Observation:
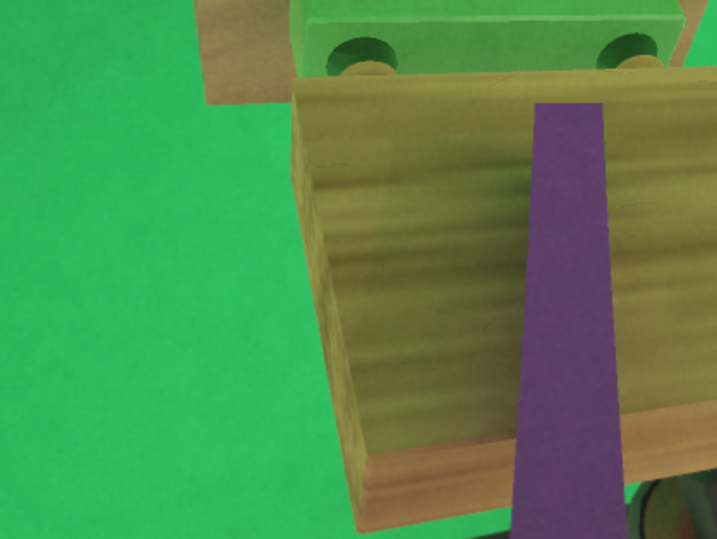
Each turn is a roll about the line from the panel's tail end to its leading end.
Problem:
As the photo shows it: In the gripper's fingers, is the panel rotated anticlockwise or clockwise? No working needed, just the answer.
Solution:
clockwise
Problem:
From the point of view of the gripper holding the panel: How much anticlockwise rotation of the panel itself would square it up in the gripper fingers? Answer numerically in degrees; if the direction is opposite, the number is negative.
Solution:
13
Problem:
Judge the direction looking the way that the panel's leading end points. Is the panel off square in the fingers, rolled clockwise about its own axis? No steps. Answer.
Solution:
yes
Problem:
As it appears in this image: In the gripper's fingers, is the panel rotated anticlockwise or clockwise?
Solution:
clockwise
